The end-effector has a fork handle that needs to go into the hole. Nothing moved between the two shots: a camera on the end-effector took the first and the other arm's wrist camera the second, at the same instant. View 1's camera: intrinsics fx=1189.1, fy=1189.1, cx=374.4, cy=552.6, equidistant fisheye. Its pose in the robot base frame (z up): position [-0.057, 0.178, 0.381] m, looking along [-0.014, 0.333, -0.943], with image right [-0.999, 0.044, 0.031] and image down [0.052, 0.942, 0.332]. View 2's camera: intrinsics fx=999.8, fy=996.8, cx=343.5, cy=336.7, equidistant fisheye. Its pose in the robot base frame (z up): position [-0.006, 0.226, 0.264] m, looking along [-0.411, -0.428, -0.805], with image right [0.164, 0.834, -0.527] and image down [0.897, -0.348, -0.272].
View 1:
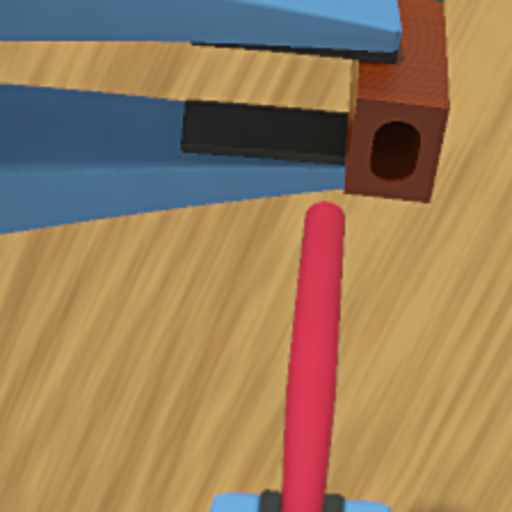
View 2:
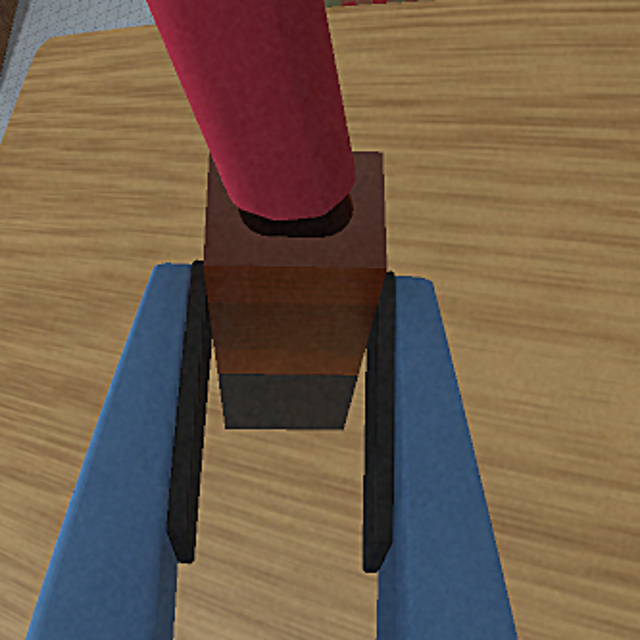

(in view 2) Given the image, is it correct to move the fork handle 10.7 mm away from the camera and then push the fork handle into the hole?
Not yet. Swing the fork handle's back end 10° right, pivoting on its leading end. Roll it 2° clockwise, as seen from its back end. Then make that move, and slide it straight in.
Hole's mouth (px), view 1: (395, 152)
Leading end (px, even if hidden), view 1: (324, 220)
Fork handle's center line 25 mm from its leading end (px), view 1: (317, 310)
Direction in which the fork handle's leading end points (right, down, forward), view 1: [0.01, -0.71, 0.70]
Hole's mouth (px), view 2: (295, 206)
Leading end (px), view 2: (297, 200)
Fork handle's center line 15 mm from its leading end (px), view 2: (269, 108)
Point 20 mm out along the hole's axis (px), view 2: (302, 105)
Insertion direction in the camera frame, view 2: [-0.07, 0.36, 0.93]
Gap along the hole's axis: 20.5 mm
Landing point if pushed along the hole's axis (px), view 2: (291, 293)
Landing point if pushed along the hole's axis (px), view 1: (331, 143)
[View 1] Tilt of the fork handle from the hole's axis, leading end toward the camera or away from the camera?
Away
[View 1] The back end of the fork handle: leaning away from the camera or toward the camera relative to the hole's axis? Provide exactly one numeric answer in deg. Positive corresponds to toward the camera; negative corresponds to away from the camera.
10
